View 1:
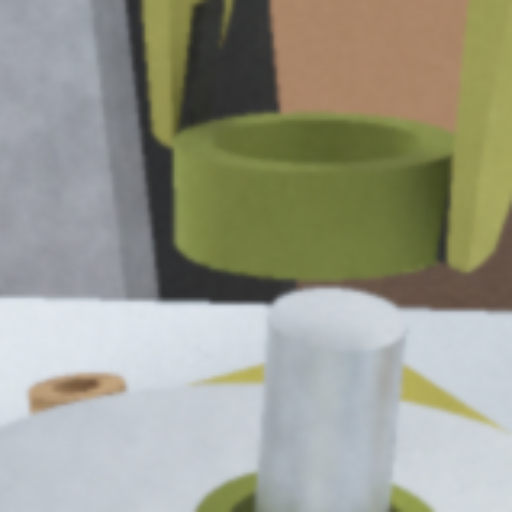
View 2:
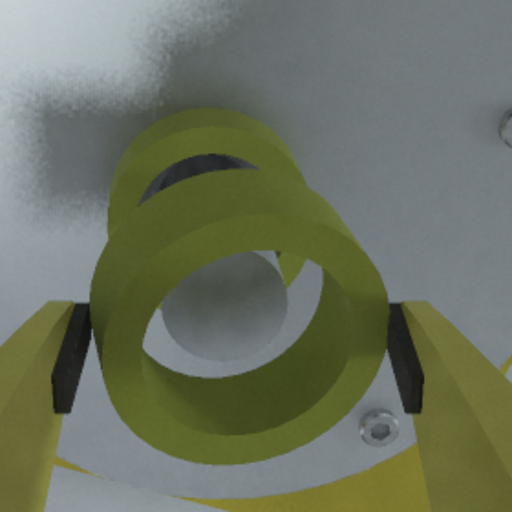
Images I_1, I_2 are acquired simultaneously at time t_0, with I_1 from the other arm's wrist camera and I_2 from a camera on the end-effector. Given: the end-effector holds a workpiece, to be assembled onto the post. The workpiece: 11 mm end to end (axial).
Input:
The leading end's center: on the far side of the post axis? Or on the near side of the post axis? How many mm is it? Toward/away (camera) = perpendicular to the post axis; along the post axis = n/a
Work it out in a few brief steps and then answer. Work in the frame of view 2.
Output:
View 2: leading end at (225, 293), post at (224, 305)
View 1: leading end at (317, 244), post at (337, 319)
Let g be the gap along the axis, d the offset away from view 2's camera, and s the offset to the right in view 2
s ≈ 0.4 mm
In view 2 it looks -1.2 mm out along the axis: 0.42 g + 0.91 d = -1.2
In view 1 it looks 7.5 mm out along the axis: 0.9 g + 0.41 d + 0.16 s = 7.5
Solving: g = 11.2 mm, d = -6.5 mm
=> 6.5 mm to the near side
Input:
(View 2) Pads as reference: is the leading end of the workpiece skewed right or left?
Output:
left
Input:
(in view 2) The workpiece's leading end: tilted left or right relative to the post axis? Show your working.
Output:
Leading end at (225, 293)
10 mm back along its center line: (248, 343)
If it were straight, that would be at (233, 334)
The difference has a component of 13.5 px right
At about 9.98 px/mm, that's 13.5 / 9.98 = 1.4 mm
Its tail end leans asin(1.4 / 10) = 8° that way, so its leading end points left
=> left
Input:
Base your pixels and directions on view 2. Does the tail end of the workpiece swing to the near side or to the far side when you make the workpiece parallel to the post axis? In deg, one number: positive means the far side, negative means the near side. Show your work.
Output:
If it were straight, the workpiece would be seen about 24° from end-on
It's seen about 33° from end-on
Its tail end leans 33 - 24 = 9° to the far side, so its leading end points to the near side
=> -9
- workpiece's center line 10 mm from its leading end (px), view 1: (318, 147)
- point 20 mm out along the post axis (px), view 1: (352, 145)
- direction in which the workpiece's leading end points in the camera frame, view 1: [-0.01, 0.91, 0.42]
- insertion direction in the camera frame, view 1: [-0.08, 0.82, 0.57]
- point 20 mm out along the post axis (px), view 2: (238, 385)
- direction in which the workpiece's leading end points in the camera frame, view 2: [-0.23, -0.47, 0.85]
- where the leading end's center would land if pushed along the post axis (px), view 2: (219, 254)
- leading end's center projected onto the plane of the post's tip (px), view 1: (310, 341)
